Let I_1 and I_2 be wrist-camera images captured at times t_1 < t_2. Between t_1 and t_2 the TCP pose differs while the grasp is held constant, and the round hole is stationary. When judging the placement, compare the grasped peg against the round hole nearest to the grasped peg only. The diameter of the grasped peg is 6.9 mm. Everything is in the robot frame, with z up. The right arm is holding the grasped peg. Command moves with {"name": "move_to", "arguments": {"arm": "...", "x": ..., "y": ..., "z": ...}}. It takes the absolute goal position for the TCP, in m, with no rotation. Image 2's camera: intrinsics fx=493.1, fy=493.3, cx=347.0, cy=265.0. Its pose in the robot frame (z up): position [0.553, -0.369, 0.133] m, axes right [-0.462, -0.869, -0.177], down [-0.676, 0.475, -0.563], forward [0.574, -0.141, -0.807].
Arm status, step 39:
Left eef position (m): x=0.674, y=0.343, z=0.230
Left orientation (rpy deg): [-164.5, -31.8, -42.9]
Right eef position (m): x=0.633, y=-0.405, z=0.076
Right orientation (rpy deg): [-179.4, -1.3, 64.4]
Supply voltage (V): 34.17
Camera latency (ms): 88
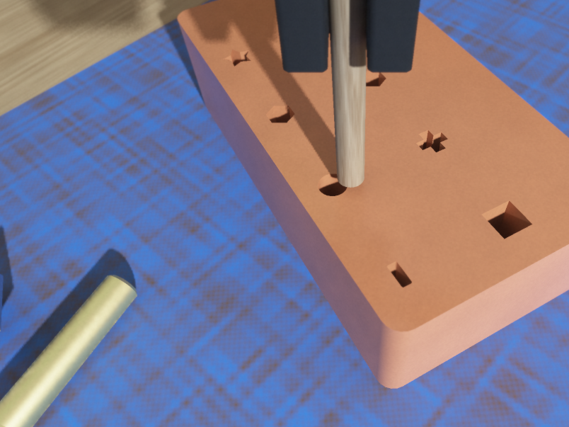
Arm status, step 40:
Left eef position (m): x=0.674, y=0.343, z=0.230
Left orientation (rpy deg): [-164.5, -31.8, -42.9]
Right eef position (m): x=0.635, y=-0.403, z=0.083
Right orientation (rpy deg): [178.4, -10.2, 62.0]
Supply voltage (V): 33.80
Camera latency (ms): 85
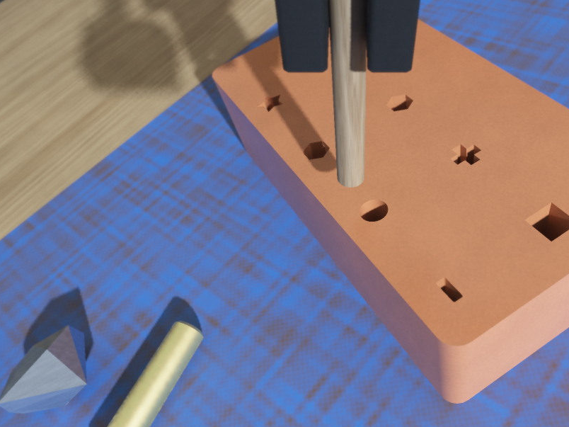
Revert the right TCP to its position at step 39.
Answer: {"name": "move_to", "arguments": {"arm": "right", "x": 0.633, "y": -0.405, "z": 0.076}}
